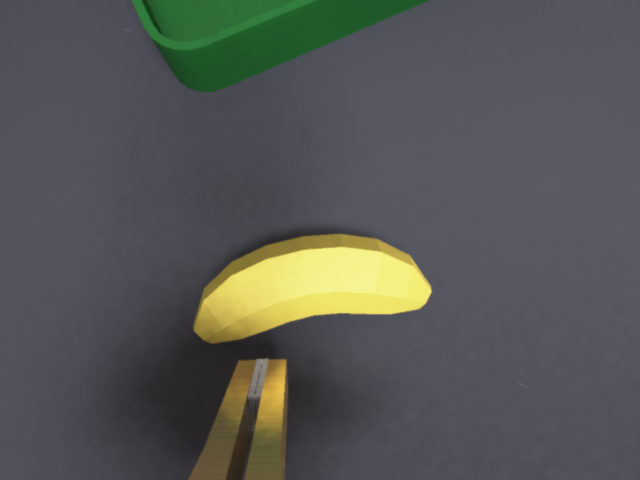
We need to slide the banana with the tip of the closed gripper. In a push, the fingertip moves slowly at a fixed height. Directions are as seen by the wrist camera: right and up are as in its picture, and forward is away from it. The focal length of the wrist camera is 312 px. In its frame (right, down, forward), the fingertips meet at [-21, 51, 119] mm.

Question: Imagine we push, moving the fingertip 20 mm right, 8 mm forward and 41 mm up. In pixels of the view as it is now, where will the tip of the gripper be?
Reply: [316, 265]

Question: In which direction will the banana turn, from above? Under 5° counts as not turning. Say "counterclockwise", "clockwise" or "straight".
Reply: clockwise

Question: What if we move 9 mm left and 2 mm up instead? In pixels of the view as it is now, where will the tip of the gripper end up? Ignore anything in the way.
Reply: [240, 369]
